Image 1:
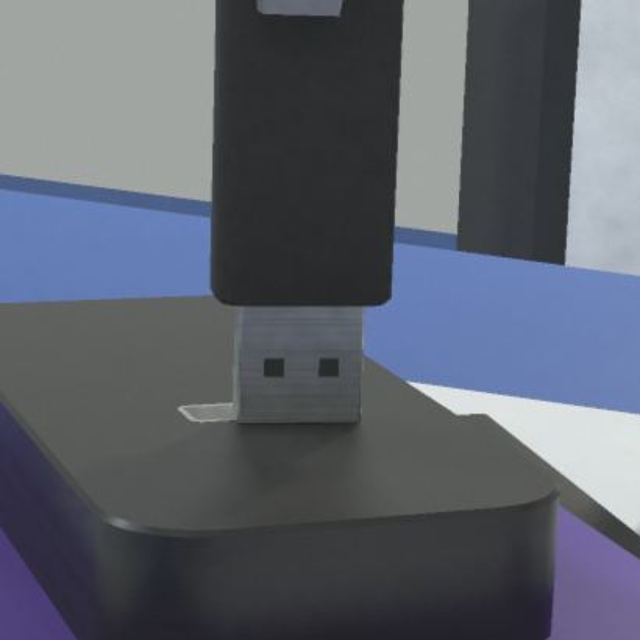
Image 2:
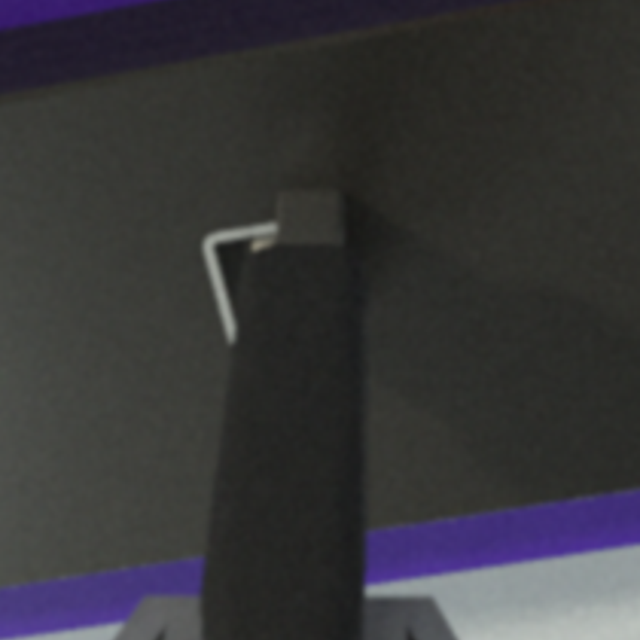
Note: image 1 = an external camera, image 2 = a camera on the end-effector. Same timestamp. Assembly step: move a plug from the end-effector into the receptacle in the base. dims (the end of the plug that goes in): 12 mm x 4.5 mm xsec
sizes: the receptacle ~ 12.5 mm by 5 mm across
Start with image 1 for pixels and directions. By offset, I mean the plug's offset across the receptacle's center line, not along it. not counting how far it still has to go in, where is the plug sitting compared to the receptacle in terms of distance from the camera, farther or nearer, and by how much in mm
nearer, 3.1 mm
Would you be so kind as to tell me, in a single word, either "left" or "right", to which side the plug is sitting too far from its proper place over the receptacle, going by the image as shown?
right
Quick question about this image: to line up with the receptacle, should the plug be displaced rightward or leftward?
It should be displaced leftward.
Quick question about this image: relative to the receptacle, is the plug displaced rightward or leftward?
It's displaced rightward.
